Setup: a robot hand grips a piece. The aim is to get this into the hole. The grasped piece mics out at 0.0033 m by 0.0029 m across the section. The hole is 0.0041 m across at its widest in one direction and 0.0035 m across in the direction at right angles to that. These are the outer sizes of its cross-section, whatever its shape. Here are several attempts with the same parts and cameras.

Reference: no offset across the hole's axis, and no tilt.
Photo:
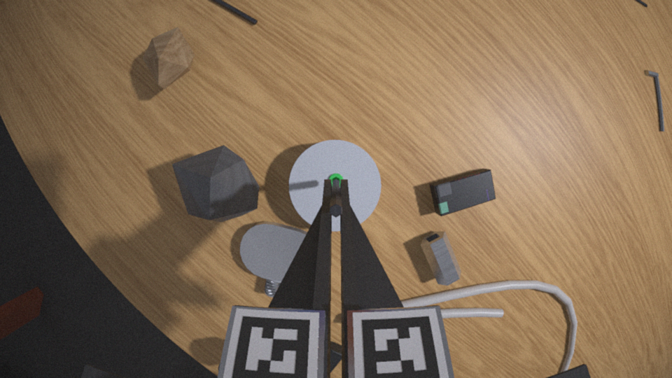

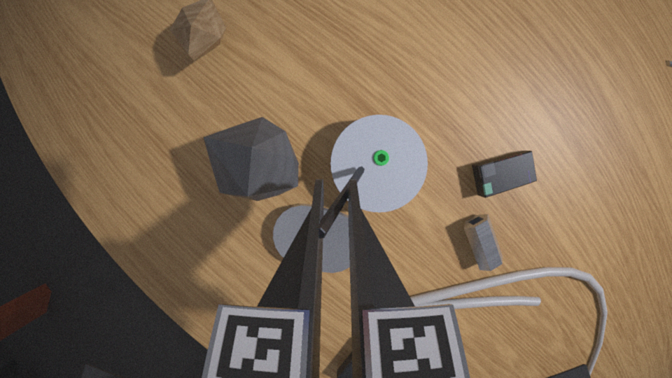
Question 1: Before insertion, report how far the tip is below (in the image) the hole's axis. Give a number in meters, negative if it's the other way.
0.0051

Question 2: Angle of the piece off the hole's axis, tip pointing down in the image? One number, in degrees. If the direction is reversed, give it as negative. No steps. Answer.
-11
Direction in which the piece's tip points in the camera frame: [0.24, -0.31, 0.92]

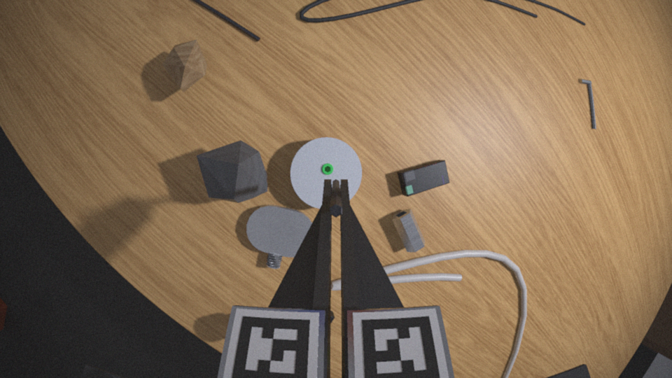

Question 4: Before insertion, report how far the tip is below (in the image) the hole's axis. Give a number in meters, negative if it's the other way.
0.0036

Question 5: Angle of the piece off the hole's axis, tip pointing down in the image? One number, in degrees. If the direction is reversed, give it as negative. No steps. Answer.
-1
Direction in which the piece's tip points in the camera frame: [0.00, -0.12, 0.99]

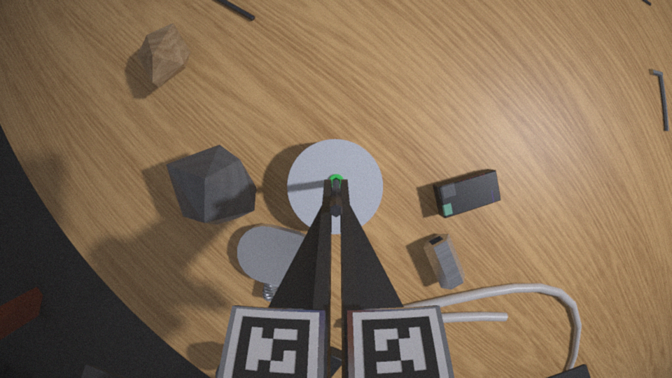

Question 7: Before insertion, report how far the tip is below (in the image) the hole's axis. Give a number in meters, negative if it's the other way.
0.0001

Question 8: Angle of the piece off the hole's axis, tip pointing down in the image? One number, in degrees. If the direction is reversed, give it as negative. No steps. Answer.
0
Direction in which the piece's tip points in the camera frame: [0.00, -0.12, 0.99]

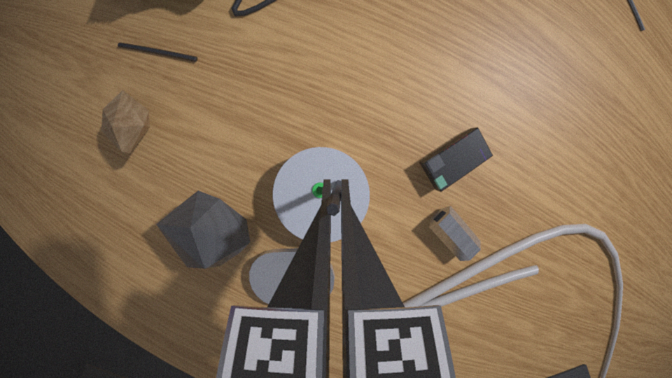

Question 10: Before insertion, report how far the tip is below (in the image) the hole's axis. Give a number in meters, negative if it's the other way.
-0.0032

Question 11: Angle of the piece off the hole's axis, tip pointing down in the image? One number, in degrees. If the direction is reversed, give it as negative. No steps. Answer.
0
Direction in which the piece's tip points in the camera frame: [0.03, -0.12, 0.99]

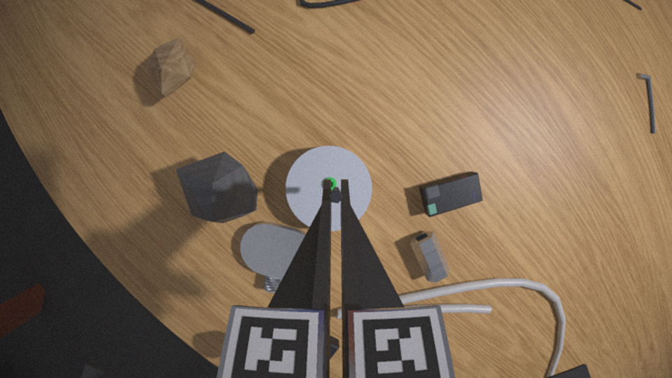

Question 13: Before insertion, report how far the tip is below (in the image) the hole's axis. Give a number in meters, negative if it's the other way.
0.0003

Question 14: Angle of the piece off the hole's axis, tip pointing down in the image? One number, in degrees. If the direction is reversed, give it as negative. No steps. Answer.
7
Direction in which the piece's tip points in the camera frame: [0.00, -0.02, 1.00]

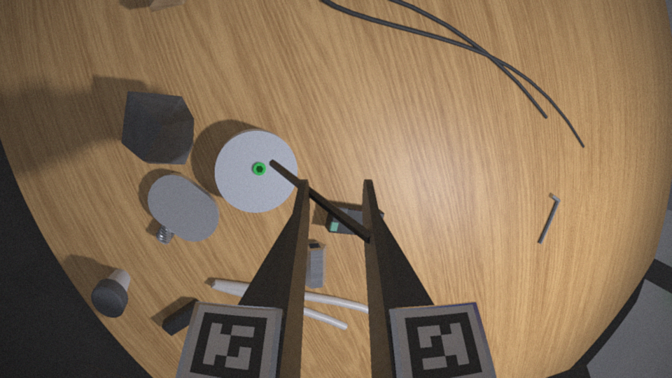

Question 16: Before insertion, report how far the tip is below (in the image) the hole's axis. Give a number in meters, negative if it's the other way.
-0.0084

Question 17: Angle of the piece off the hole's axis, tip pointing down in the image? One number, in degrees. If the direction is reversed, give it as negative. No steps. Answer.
-10
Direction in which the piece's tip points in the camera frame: [-0.58, -0.39, 0.72]

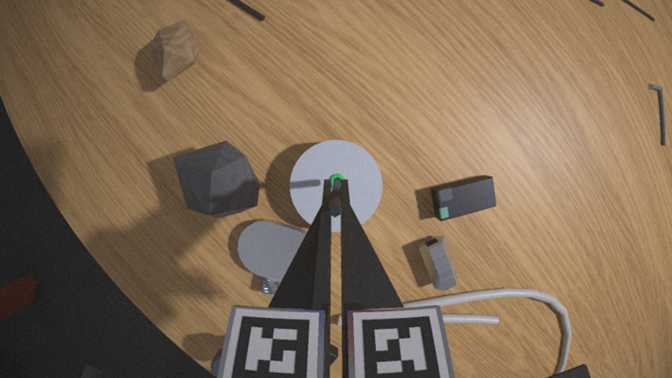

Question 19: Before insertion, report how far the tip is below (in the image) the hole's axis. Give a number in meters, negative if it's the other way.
-0.0001

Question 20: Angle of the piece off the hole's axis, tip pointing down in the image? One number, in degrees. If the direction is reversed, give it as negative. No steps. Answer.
0
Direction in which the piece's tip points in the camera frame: [0.01, -0.12, 0.99]
